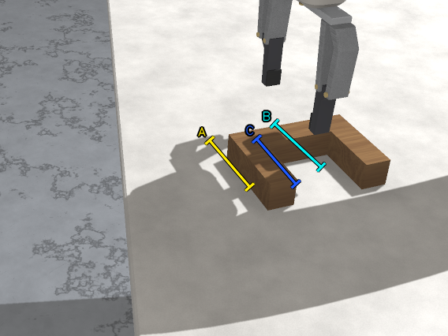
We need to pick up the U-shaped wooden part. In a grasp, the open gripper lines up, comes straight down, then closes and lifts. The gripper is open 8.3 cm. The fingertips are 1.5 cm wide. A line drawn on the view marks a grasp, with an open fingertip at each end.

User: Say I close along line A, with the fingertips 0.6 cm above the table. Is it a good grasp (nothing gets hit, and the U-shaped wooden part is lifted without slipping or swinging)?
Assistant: No.
